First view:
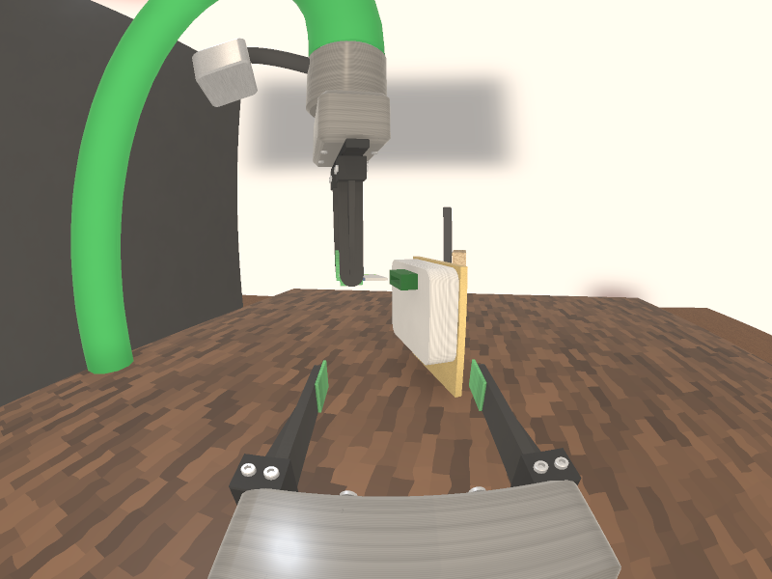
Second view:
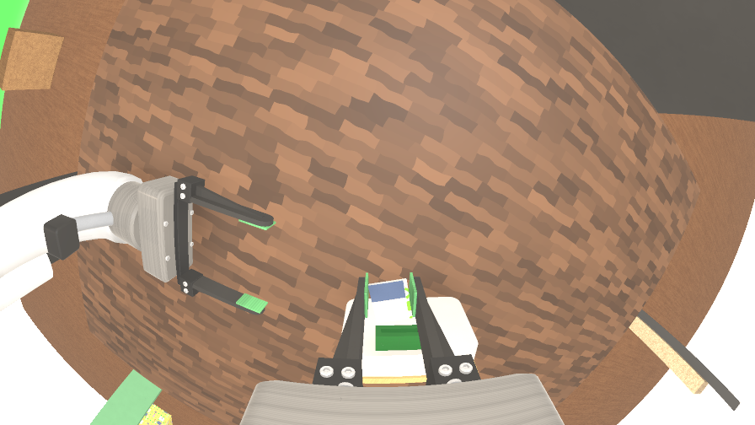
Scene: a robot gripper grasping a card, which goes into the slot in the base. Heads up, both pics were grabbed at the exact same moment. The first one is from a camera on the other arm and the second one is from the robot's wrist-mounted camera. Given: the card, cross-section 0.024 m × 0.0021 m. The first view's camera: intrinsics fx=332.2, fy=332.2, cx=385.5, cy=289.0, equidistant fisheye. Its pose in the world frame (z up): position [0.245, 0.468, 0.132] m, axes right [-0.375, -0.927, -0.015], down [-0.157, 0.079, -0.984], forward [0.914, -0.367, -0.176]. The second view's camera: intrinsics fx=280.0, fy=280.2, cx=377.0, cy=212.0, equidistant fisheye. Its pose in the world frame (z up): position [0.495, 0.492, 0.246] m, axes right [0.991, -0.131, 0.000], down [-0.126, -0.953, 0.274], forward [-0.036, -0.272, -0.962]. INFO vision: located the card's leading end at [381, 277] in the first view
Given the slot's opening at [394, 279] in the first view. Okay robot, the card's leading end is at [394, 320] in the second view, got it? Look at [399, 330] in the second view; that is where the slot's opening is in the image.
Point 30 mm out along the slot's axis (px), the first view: [359, 281]
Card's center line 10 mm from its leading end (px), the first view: [370, 277]
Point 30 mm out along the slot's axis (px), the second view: [401, 295]
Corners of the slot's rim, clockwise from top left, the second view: [381, 328], [417, 328], [418, 332], [381, 332]
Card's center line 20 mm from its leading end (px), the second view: [390, 297]
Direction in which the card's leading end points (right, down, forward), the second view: [0.18, 0.93, 0.34]
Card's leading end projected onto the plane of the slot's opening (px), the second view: [394, 333]
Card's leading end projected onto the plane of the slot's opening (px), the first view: [396, 276]

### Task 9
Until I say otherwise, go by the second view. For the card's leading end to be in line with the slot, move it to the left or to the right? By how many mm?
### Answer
3.8 mm right

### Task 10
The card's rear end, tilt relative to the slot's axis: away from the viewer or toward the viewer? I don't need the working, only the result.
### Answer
Toward

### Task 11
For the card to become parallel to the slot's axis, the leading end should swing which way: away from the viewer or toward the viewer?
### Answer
Toward

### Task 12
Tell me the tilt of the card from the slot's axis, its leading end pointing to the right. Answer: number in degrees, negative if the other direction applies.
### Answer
9.7

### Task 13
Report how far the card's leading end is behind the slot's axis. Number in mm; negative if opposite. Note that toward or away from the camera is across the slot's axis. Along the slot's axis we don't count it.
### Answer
-3.5

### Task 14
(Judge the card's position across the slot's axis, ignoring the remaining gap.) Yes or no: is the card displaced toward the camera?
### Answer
Yes

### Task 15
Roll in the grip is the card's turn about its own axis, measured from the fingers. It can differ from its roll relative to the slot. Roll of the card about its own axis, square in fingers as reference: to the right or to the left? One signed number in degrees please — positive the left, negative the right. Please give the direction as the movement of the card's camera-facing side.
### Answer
-0.4
